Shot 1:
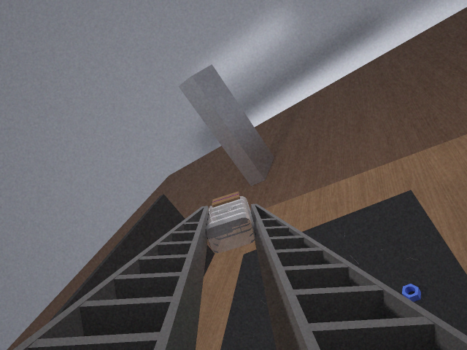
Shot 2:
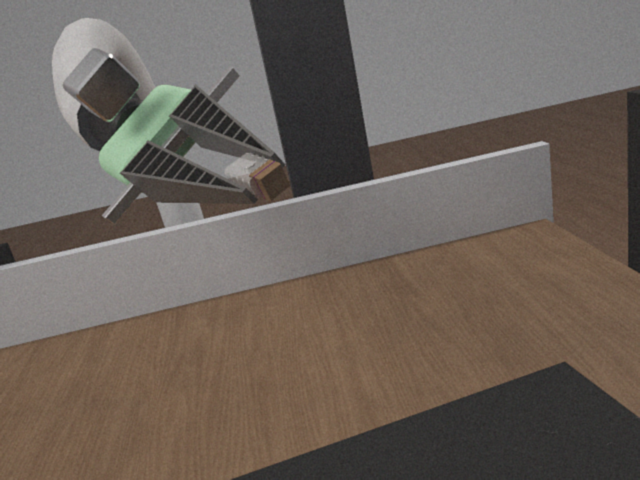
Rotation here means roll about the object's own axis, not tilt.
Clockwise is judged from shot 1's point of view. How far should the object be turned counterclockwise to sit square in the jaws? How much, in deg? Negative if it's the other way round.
-16

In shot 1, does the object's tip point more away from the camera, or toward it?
Away

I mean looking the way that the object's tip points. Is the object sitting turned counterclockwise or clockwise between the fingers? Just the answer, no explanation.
Counterclockwise

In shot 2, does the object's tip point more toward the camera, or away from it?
Toward
